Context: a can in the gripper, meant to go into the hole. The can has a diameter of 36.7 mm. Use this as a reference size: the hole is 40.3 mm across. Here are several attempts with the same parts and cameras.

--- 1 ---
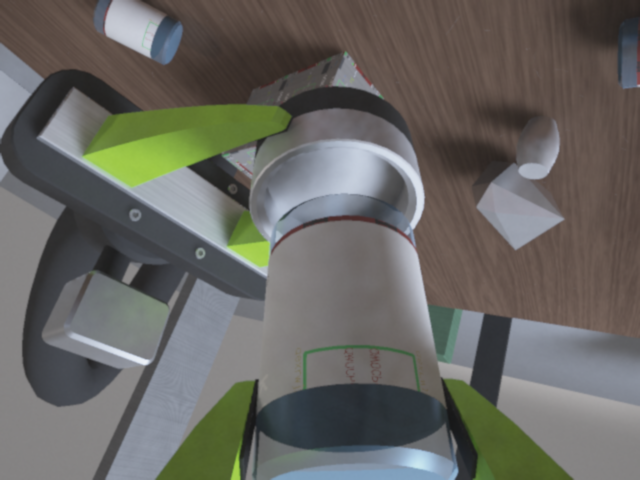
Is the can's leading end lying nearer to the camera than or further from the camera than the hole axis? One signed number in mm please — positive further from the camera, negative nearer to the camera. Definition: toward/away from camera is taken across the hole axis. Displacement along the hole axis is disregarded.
-1.1
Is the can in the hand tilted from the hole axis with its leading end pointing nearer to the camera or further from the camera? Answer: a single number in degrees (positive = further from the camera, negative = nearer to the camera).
0
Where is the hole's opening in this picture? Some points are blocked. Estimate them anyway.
(336, 210)
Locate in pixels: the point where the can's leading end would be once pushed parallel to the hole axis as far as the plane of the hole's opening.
(339, 207)
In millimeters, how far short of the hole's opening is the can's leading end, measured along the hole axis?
11.7 mm

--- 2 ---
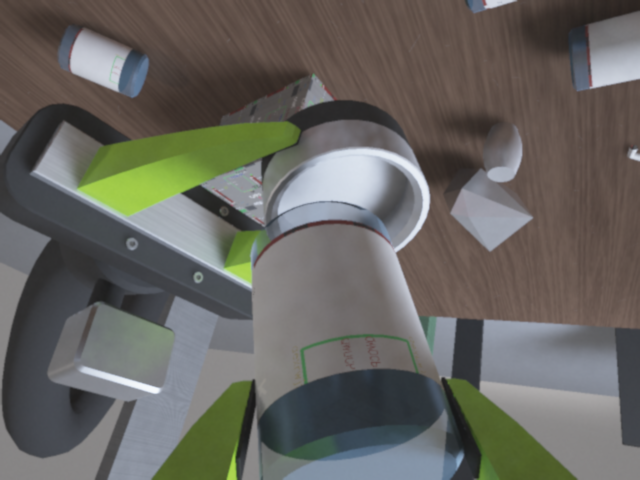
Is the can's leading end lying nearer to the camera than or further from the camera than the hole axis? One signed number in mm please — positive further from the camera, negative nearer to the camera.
-3.4
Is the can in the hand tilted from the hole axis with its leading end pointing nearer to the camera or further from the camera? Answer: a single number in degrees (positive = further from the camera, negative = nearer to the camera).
3
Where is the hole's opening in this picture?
(347, 217)
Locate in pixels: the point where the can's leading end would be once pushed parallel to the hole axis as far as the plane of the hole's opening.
(314, 215)
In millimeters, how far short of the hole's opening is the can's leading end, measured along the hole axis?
13.4 mm

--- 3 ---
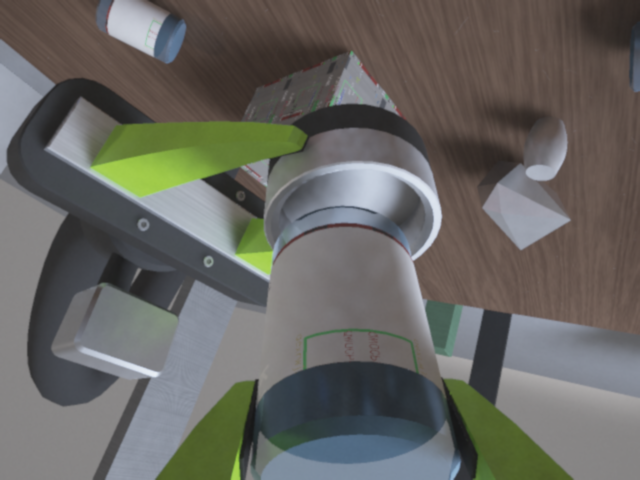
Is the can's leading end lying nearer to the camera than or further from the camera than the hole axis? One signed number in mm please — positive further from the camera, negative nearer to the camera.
3.0
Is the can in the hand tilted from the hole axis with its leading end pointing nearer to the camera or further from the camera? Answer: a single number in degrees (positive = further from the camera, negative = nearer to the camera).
11
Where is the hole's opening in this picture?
(352, 229)
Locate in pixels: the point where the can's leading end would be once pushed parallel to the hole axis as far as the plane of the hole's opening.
(339, 237)
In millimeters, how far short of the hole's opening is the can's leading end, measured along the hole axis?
6.8 mm
